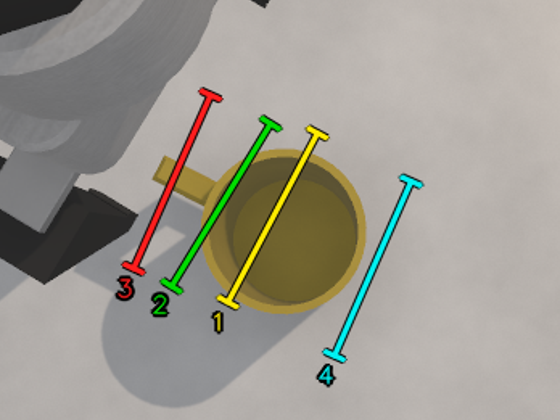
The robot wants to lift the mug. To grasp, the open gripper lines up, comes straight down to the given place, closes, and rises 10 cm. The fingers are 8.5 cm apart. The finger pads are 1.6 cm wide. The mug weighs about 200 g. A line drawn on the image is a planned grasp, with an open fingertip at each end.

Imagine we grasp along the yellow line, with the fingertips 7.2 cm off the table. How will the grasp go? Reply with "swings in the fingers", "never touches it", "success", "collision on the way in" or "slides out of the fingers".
success
